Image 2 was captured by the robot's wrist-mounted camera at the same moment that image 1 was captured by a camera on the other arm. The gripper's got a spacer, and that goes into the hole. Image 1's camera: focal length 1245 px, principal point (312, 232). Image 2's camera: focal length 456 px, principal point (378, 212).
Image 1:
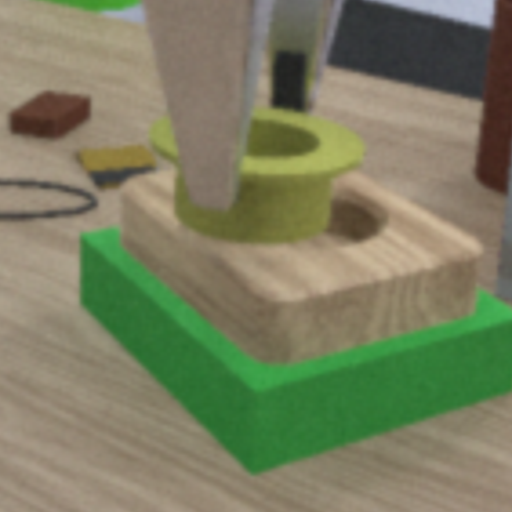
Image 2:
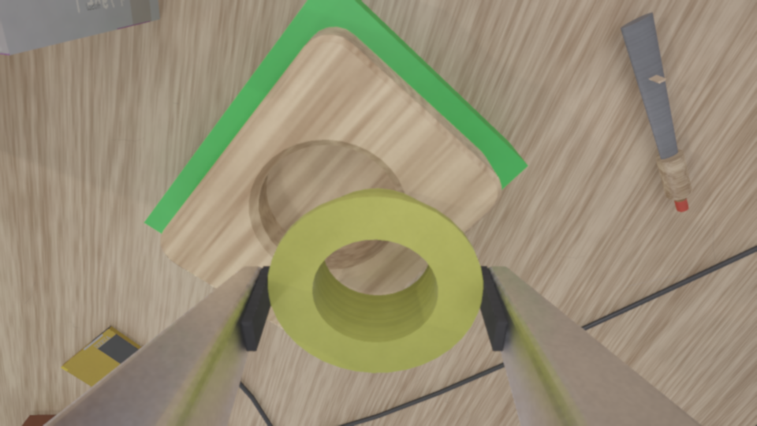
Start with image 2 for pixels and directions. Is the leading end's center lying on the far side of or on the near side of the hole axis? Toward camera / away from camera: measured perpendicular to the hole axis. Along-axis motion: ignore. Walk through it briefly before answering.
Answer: Image 2: leading end at (376, 251), hole at (328, 215)
Image 1: leading end at (251, 214), hole at (303, 213)
Let g be the gap along the axis, d the offset away from image 2's camera, and s the offset to the right in image 2
s ≈ 12.7 mm
In image 2 it looks 6.9 mm out along the axis: 0.48 g + 0.87 d - 0.1 s = 6.9
In image 1 it looks -1.0 mm out along the axis: 0.92 g + 0.13 d - 0.36 s = -1.0
Solving: g = 2.8 mm, d = 7.9 mm
So: Far side
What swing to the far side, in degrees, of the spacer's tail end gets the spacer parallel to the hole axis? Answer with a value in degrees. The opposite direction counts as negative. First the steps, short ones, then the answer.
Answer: If it were straight, the spacer would be seen about 33° from end-on
It's seen about 31° from end-on
Its tail end leans 33 - 31 = 2° to the near side, so its leading end points to the far side
So: 2
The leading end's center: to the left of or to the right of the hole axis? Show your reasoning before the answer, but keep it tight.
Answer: Leading end at (376, 251), hole at (328, 215)
Gap along the axis ≈ 2.9 mm
Pushed straight in, it lands at (376, 244)
Its miss has a component of 49.7 px right
Scale that way ≈ 3.91 px/mm
Offset = 49.7 / 3.91 = 12.7 mm
So: Right
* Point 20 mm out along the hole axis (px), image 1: (308, 131)
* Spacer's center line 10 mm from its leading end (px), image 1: (255, 172)
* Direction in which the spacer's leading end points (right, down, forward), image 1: [-0.09, 0.92, 0.37]
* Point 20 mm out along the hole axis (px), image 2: (321, 260)
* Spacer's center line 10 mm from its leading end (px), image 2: (375, 273)
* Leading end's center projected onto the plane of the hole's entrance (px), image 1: (251, 226)
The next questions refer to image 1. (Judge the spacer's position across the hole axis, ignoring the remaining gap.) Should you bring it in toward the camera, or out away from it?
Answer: Out away from it
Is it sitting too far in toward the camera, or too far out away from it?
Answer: Too far in toward the camera
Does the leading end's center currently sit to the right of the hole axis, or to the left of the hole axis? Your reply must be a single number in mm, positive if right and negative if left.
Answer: -11.8
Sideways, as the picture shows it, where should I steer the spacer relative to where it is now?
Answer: Further right
